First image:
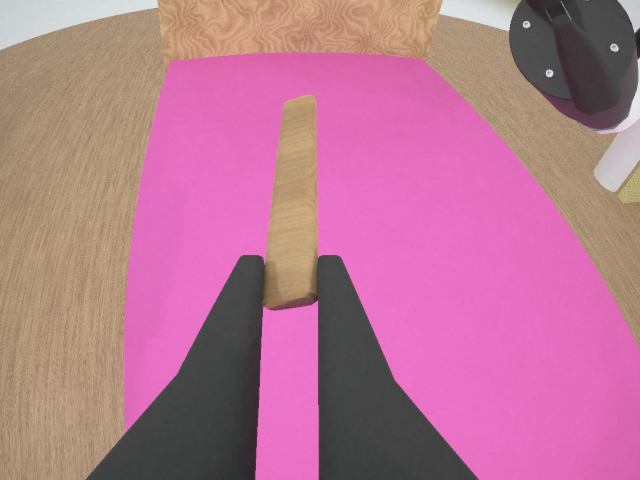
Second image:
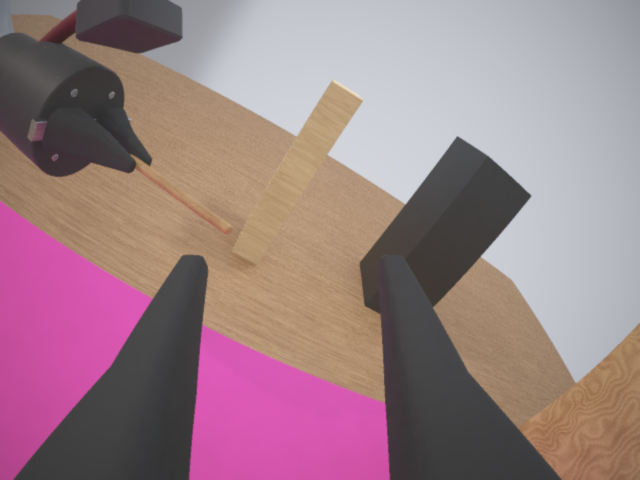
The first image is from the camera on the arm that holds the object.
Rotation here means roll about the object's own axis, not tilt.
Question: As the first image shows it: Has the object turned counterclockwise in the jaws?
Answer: Yes
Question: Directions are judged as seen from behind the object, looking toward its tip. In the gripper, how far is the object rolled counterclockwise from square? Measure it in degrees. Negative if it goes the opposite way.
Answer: 19
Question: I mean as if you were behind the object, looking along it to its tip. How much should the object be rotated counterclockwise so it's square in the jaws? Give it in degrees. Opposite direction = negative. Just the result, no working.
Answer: -19
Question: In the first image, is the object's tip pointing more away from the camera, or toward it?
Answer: Away
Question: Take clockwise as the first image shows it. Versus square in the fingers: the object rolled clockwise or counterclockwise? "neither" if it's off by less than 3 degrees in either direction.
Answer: Counterclockwise
